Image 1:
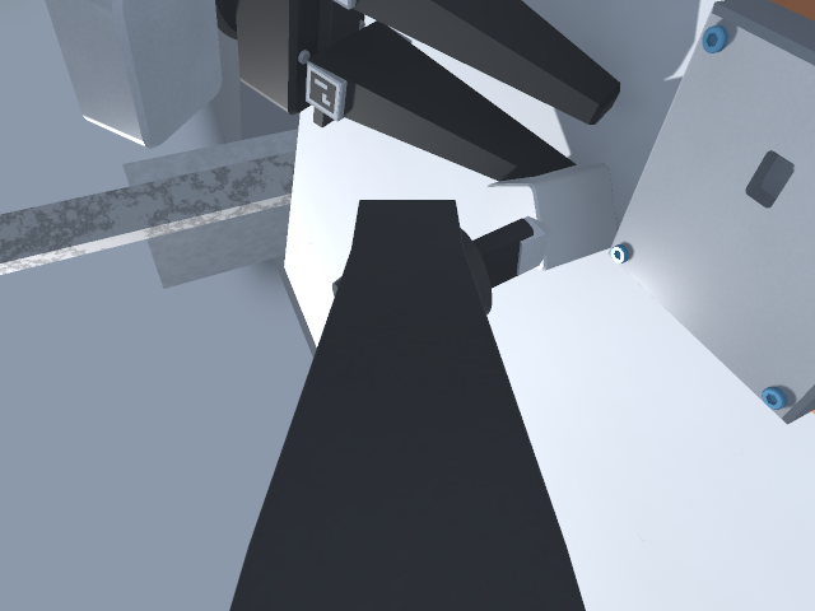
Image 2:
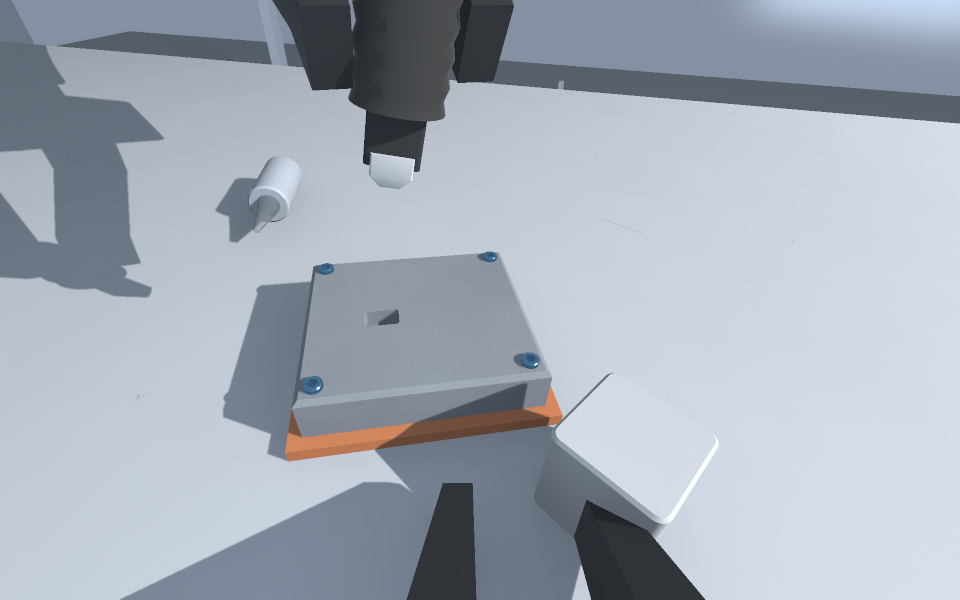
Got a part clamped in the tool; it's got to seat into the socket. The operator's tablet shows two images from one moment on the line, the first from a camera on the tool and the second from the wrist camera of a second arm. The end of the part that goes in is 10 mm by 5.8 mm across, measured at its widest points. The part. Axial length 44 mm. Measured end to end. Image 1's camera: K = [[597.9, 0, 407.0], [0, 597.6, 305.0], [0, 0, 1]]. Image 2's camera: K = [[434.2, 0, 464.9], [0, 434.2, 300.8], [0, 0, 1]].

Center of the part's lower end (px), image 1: [546, 235]
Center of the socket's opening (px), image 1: [769, 179]
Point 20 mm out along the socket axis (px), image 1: [703, 201]
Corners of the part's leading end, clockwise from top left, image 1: [543, 222], [552, 231], [549, 248], [541, 239]
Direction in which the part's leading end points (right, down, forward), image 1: [0.88, -0.41, 0.22]
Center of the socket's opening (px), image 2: [381, 317]
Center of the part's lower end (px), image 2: [389, 185]
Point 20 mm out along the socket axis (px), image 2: [375, 268]
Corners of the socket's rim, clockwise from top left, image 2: [364, 312], [398, 309], [399, 323], [364, 326]
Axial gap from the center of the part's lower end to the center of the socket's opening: 51 mm
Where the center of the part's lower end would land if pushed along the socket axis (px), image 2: [402, 336]
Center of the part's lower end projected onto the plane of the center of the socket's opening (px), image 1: [722, 179]
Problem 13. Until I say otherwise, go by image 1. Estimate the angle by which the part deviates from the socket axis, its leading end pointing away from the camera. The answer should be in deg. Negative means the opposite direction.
-8
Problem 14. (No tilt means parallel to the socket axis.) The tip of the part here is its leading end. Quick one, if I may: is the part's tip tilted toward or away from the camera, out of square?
Toward
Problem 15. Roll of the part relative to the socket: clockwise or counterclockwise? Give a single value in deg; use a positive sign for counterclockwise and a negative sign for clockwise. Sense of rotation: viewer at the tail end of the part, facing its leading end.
-2
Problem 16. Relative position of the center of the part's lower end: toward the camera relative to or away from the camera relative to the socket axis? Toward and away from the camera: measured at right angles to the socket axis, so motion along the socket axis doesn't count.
Away
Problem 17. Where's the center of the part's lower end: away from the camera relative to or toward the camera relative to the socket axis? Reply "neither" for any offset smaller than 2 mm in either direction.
Away
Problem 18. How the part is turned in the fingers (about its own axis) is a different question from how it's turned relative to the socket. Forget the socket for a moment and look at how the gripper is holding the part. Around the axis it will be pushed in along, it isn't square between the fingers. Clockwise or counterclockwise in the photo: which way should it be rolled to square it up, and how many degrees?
counterclockwise, 11 degrees
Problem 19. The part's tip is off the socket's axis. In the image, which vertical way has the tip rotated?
Up
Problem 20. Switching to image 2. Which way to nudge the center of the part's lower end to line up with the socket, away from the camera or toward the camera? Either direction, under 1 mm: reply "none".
Away
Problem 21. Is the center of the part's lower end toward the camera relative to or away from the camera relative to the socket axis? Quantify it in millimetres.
10 mm toward
